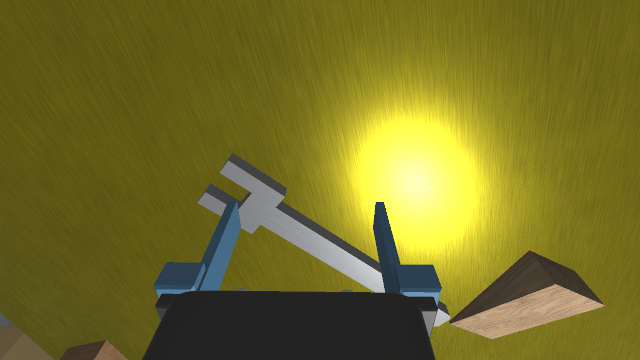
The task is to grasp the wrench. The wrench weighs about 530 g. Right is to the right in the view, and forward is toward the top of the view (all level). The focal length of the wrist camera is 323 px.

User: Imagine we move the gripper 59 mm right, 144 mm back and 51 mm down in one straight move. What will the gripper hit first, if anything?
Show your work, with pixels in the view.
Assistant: Path of the gripper's tip: (306, 214) to (380, 311)
Height above the table: 70 mm to 19 mm
Nothing is in the way.
Answer: Nothing

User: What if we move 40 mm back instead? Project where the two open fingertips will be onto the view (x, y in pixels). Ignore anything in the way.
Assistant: (248, 268) and (368, 270)

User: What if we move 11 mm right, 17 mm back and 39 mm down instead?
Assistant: (273, 199) and (381, 200)
